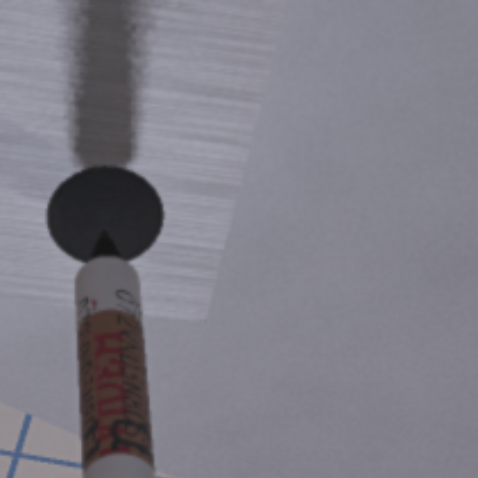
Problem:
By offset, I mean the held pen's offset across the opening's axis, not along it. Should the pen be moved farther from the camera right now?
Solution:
Yes
